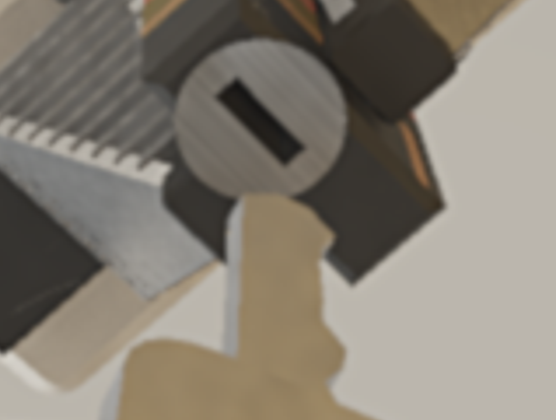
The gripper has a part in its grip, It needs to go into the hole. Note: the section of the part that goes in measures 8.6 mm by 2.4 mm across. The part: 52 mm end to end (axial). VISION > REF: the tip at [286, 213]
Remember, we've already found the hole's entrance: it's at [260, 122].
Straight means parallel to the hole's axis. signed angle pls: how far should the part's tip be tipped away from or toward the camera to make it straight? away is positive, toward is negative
+2°

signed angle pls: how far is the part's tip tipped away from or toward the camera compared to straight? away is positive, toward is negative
-2°

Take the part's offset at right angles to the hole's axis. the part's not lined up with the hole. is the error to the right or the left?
to the right

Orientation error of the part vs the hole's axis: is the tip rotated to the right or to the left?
right

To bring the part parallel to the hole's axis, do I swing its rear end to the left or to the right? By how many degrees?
right, 3 degrees

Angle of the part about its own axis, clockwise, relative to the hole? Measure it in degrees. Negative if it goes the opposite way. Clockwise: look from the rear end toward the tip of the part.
-21

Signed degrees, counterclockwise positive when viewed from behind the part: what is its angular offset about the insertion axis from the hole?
+21

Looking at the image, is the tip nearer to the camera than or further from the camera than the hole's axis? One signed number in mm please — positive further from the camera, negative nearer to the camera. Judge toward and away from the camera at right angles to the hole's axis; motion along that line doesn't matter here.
+1.2

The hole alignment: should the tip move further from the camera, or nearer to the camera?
nearer

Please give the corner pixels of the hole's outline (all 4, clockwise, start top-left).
[212, 96], [236, 75], [307, 147], [284, 168]

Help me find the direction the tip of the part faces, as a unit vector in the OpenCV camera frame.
[-0.07, -0.49, 0.87]

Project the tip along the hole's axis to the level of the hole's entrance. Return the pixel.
[274, 133]

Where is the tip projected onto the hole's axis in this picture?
[271, 202]

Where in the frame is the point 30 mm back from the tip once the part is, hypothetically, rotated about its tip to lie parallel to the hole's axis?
[314, 397]
